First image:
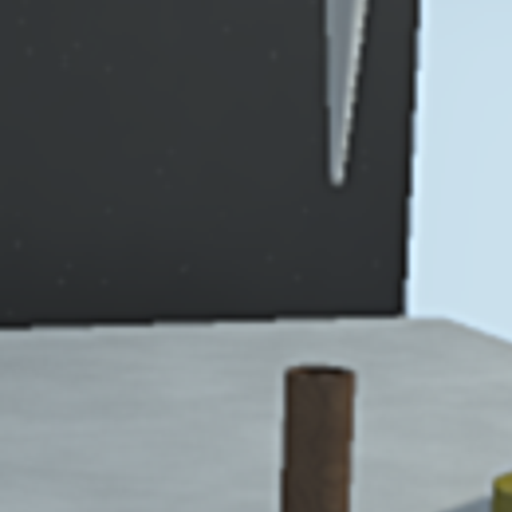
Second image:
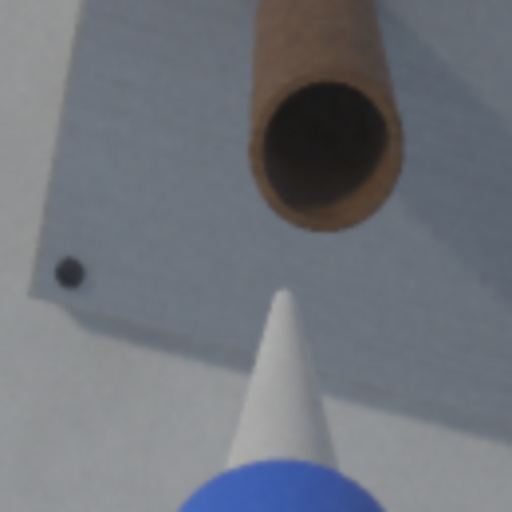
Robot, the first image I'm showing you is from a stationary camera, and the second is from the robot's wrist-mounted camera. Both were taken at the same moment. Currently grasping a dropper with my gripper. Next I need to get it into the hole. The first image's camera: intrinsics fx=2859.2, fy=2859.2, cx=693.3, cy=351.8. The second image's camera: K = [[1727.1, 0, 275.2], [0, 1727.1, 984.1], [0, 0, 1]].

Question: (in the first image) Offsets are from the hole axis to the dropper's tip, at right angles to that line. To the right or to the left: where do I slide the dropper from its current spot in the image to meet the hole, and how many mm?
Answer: To the left, 1.8 mm

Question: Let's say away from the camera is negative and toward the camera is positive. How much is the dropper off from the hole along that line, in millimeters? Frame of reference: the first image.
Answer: -4.5 mm

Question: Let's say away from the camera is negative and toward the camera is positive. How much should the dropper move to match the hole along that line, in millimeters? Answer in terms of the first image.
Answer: +4.5 mm

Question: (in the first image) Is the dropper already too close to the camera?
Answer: No
